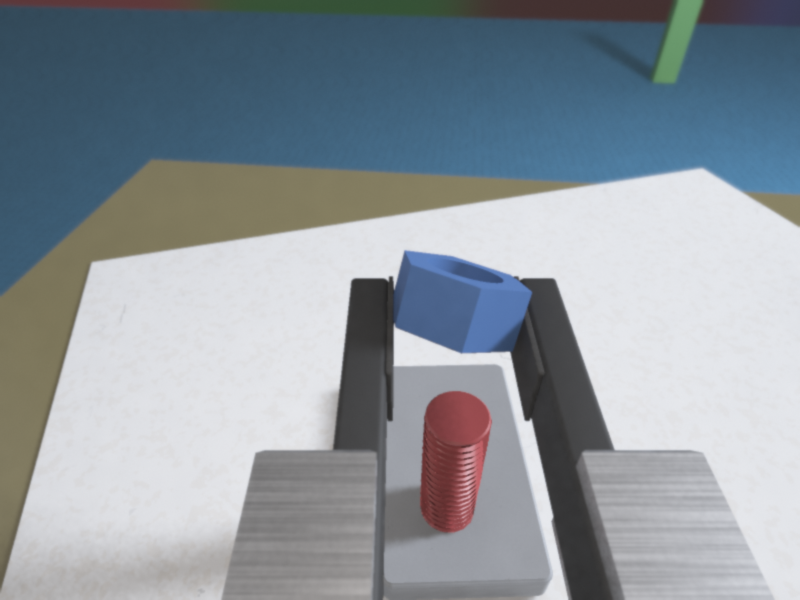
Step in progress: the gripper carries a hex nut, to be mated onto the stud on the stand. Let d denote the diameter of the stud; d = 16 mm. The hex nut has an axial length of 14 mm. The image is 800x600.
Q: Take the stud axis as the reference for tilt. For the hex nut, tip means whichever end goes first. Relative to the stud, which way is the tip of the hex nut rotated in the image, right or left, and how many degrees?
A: Left, 10 degrees

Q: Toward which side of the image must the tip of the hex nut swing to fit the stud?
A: Right

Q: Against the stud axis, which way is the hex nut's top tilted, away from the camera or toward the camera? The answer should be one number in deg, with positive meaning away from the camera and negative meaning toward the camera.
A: 27

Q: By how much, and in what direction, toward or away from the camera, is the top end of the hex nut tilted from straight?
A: 27° away from the camera

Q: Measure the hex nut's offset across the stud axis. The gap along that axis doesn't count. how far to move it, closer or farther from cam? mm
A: closer, 8.3 mm

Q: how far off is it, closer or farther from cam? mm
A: farther, 8.3 mm
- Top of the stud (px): [458, 415]
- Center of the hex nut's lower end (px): [448, 328]
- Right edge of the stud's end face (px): [489, 419]
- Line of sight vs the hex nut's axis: 73°
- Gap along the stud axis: 19.5 mm
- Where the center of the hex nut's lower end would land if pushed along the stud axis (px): [443, 385]
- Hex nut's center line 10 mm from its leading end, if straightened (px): [451, 293]
